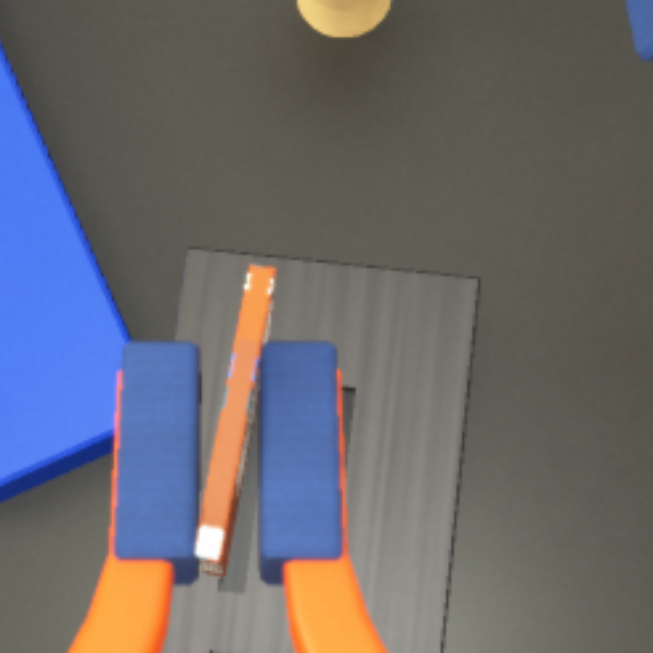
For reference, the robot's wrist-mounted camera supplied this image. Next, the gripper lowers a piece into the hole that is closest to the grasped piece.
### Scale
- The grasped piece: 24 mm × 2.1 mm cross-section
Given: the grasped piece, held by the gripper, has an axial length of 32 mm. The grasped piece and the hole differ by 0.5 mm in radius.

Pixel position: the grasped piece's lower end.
(236, 459)
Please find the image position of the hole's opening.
(245, 483)
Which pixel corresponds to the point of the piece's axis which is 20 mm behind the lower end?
(235, 431)
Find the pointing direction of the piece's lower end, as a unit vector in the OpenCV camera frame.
[0.00, 0.15, 0.99]
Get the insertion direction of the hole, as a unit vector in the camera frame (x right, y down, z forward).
[0.06, 0.18, 0.98]
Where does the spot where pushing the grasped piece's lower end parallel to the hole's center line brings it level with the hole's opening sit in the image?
(245, 480)
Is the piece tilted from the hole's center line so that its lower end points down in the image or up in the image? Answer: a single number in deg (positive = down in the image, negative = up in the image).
-1.5
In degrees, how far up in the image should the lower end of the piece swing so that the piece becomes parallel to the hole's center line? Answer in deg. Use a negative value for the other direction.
-1.5
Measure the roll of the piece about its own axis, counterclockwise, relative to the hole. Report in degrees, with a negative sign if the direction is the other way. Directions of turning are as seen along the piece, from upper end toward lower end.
-3.5
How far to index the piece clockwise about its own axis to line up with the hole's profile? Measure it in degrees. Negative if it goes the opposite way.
-3.5
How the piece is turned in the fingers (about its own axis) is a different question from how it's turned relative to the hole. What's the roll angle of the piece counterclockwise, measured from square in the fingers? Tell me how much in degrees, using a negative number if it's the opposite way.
-10.7
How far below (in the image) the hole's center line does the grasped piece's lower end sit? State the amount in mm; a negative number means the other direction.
-0.3
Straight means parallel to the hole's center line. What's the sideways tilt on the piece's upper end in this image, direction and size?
Right, 3.5°
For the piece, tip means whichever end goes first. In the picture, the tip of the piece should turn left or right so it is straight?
right
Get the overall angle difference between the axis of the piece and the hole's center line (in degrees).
3.8
